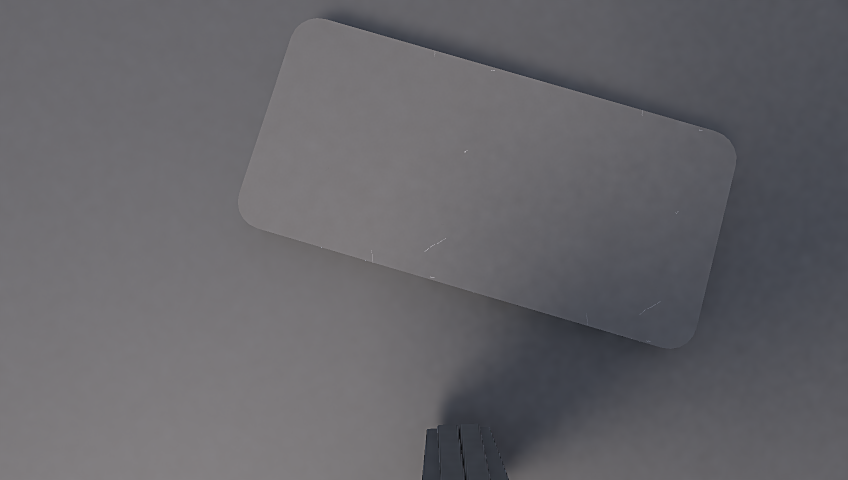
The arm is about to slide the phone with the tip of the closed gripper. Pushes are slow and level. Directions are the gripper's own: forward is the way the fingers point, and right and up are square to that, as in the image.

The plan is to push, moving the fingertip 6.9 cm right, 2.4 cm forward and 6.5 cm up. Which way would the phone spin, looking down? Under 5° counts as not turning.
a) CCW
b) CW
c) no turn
a
